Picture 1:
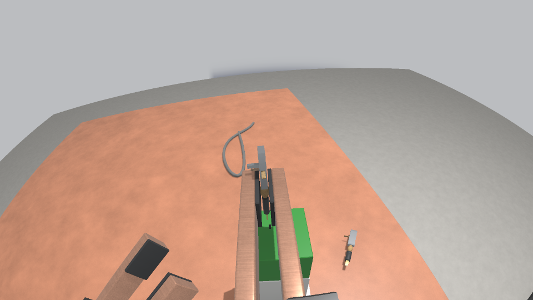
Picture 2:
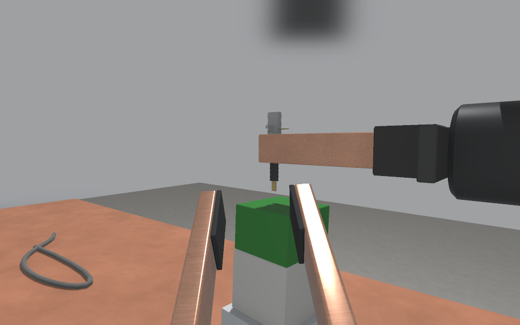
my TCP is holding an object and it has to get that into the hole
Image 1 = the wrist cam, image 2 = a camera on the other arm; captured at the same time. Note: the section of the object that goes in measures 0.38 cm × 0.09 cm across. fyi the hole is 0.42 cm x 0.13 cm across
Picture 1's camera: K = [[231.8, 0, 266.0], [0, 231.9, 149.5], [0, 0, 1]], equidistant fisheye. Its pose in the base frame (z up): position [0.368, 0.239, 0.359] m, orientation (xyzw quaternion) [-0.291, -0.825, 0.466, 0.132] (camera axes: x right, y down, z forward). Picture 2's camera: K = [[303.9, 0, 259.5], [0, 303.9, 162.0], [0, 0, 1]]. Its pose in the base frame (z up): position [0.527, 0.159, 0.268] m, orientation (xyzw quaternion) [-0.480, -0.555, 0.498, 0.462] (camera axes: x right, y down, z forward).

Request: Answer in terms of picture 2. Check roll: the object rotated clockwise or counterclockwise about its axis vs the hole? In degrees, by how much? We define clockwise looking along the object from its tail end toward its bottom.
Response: Can't tell exactly from this view: probably between 34 degrees clockwise and 17 degrees counterclockwise. A closer look or another angle would help.
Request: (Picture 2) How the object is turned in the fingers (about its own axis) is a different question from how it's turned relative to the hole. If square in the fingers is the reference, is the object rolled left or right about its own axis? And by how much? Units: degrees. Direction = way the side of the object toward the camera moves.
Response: Unclear from this view: probably between 24 degrees left and 27 degrees right. A closer look or another angle would help.
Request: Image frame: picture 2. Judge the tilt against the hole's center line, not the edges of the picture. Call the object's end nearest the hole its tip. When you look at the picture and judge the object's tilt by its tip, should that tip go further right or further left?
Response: The tip should go further left.
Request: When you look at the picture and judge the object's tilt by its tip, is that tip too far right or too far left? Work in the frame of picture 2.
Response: The tip is too far right.
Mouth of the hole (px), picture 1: (269, 226)
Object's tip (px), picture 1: (267, 218)
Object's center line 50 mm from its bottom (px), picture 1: (262, 160)
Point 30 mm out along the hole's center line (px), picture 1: (267, 198)
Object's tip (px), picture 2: (274, 190)
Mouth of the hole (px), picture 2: (274, 203)
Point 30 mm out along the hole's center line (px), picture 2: (276, 163)
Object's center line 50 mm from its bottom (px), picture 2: (274, 122)
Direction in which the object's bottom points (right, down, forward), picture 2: [0.00, 1.00, 0.06]
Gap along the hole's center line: 10 mm
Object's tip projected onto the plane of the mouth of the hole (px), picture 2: (273, 204)
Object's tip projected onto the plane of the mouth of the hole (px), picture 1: (267, 226)
